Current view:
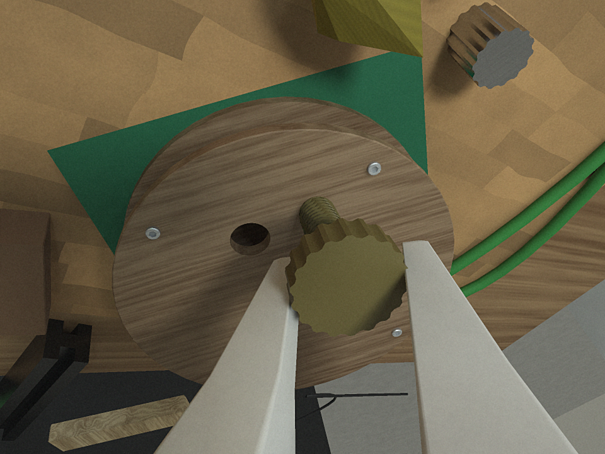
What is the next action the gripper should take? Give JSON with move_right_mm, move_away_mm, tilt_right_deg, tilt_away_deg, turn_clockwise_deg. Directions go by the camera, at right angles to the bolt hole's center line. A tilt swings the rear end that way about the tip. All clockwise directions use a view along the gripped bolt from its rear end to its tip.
{"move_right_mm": -22.6, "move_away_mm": 4.6, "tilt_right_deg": -1, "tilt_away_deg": 8, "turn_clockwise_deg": 0}
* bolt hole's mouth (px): (250, 239)
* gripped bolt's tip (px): (316, 212)
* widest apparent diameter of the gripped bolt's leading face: 36 px
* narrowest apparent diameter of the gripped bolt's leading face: 32 px
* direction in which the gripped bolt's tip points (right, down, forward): [-0.16, -0.45, 0.88]

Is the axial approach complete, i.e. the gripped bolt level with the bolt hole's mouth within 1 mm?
yes
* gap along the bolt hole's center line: 0.9 mm
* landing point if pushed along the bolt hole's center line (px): (316, 211)
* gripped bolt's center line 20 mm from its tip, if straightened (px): (331, 251)
